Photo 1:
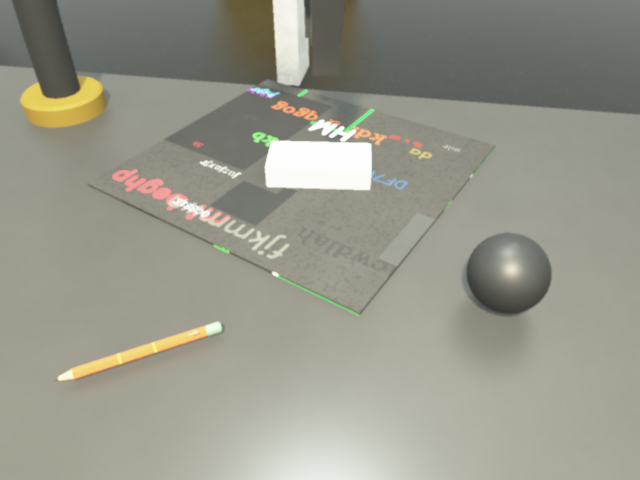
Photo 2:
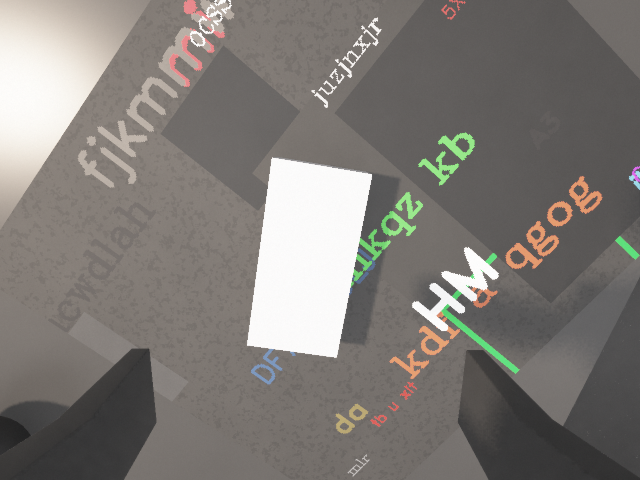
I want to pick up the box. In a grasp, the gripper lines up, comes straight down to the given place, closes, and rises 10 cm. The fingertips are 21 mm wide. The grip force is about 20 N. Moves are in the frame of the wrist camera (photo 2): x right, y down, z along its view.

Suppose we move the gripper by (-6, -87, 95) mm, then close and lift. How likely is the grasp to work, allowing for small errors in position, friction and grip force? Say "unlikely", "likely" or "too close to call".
unlikely

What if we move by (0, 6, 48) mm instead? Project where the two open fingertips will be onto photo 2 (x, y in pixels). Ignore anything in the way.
(210, 353) and (414, 354)

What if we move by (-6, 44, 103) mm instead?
(229, 393) and (376, 393)

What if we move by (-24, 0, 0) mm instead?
(57, 386) and (367, 387)

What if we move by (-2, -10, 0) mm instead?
(144, 347) and (453, 349)

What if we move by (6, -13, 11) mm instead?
(191, 324) and (466, 326)

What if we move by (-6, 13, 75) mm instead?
(213, 351) and (385, 351)

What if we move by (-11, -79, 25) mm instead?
(154, 104) and (398, 109)
